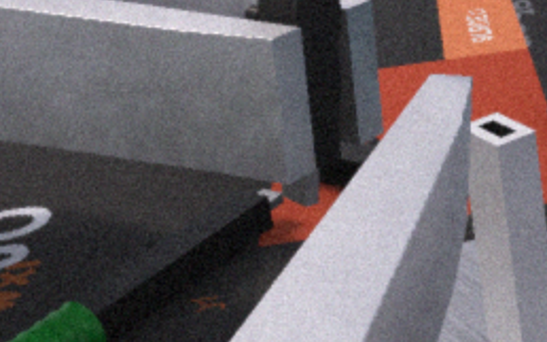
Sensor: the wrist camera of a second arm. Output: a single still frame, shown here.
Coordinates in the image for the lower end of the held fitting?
(300, 199)

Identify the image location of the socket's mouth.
(497, 128)

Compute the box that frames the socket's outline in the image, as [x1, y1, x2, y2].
[477, 120, 516, 137]

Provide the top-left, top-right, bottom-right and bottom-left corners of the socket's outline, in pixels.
(477, 126), (493, 120), (516, 131), (500, 137)

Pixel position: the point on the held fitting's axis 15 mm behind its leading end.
(299, 95)

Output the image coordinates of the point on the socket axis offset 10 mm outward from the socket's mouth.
(489, 68)

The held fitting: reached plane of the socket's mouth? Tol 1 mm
Yes

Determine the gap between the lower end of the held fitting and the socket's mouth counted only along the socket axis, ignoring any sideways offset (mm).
0.7

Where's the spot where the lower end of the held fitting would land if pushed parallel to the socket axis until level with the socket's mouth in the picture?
(301, 204)

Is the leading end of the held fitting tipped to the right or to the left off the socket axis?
Left

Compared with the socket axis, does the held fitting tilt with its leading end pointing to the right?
No

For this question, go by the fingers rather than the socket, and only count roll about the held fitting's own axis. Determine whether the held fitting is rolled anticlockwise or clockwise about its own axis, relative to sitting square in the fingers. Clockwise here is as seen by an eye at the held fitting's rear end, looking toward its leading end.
Clockwise

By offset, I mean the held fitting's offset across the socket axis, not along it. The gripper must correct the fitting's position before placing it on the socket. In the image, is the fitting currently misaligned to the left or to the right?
To the left

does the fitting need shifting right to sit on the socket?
yes

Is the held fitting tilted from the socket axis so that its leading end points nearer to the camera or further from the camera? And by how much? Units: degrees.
4° nearer

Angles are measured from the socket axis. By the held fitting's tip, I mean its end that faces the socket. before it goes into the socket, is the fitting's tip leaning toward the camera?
yes

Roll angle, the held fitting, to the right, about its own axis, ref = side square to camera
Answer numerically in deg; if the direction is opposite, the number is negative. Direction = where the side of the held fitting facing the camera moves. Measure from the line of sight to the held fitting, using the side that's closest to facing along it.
36

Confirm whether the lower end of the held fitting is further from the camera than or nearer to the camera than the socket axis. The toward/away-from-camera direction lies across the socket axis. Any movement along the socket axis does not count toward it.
Nearer

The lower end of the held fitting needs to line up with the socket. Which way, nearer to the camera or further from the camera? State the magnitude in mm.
14.2 mm further
